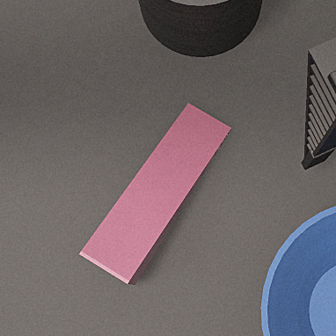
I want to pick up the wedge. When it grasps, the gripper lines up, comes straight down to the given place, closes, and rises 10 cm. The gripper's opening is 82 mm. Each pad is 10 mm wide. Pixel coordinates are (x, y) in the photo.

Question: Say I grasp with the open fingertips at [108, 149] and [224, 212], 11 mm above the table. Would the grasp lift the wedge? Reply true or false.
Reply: true
